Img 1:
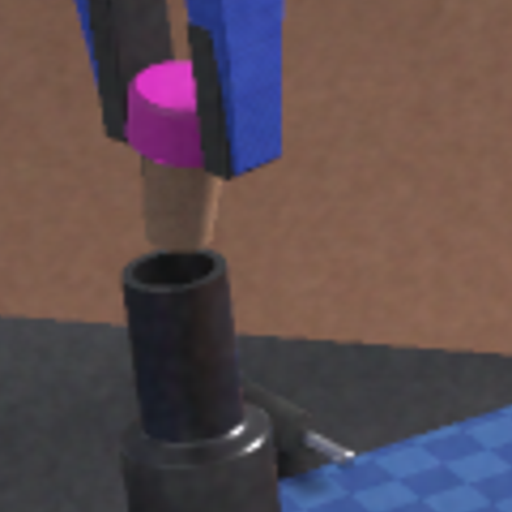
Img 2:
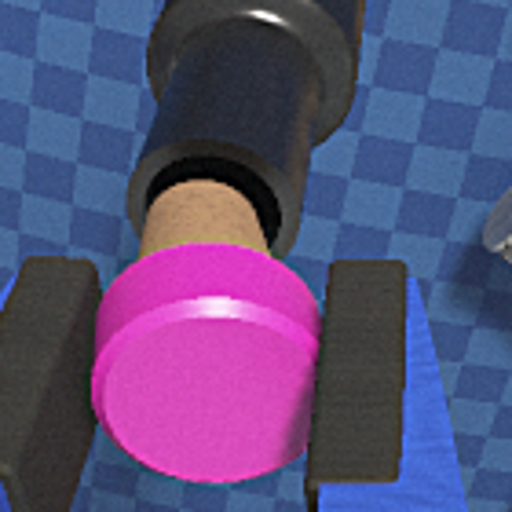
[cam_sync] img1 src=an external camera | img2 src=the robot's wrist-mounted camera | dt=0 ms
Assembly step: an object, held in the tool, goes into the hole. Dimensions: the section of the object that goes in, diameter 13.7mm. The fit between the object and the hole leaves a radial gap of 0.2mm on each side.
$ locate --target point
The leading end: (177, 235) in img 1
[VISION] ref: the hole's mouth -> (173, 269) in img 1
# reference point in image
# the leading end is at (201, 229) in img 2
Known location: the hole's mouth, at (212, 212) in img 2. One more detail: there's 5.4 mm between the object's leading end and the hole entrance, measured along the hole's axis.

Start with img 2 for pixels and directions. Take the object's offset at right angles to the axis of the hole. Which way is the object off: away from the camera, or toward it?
toward

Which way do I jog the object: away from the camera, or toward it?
away

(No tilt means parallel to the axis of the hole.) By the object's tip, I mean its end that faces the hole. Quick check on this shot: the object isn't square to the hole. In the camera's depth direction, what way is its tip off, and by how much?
Away from the camera, 8°

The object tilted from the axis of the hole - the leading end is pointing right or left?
Left
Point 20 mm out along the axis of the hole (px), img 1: (159, 158)
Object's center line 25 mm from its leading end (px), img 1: (187, 101)
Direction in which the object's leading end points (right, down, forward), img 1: [-0.10, 0.86, 0.50]
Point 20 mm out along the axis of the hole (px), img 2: (179, 336)
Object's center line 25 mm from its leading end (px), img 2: (212, 382)
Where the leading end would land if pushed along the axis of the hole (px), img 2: (210, 199)
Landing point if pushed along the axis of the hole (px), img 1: (181, 265)
